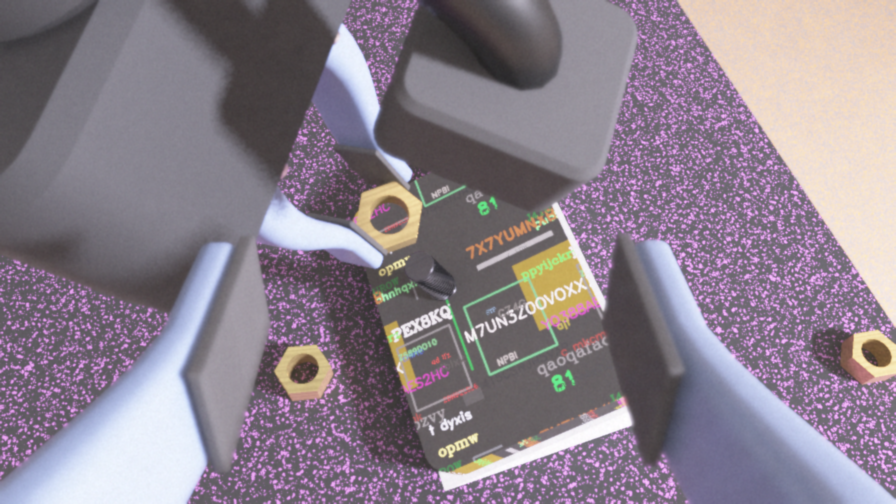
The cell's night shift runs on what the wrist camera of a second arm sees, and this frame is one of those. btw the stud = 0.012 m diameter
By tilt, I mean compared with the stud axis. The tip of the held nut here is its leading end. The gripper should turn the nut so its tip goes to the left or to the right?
So the tip goes to the right.
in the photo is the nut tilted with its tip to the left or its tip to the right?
left
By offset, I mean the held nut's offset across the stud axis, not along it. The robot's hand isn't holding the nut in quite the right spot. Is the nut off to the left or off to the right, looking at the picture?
It's off to the right.
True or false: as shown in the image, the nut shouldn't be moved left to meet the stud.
False
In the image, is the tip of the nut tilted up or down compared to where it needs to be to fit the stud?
up
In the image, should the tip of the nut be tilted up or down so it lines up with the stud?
down
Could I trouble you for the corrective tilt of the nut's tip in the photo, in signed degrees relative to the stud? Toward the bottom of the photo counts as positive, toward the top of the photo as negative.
+11°
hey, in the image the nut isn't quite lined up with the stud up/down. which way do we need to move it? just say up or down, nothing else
down
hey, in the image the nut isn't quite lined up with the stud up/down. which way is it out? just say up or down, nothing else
up
